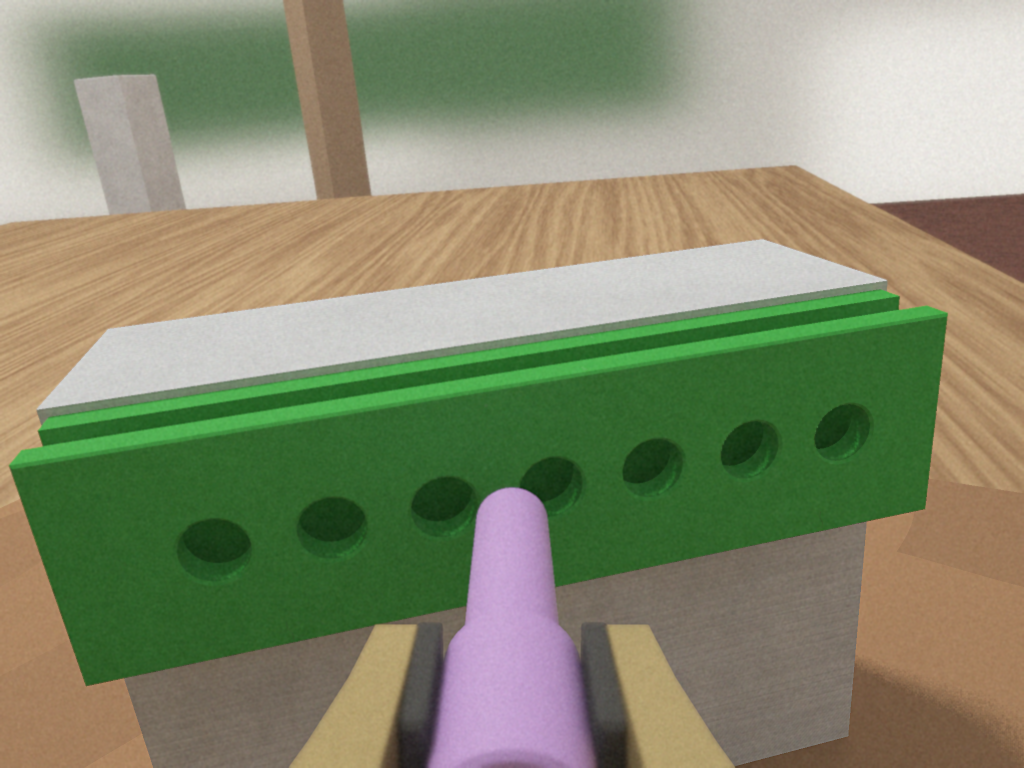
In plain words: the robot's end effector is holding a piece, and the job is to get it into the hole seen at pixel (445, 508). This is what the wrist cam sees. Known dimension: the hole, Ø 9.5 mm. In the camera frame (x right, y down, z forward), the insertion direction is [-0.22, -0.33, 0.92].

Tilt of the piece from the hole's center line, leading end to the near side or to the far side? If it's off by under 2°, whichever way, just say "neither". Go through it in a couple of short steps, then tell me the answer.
Leading end at (511, 518)
30 mm back along its center line: (511, 644)
If it were straight, that would be at (580, 669)
The difference has a component of 42.6 px to the near side
At about 8.2 px/mm, that's 42.6 / 8.2 = 5.2 mm
Its tail end leans asin(5.2 / 30) = 10° that way, so its leading end points to the far side
Final answer: far side

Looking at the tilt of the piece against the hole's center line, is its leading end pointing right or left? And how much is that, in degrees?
right, 10°
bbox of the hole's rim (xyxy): [411, 478, 478, 538]
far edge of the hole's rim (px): (455, 536)
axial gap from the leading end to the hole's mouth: 8.0 mm
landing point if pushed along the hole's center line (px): (499, 490)
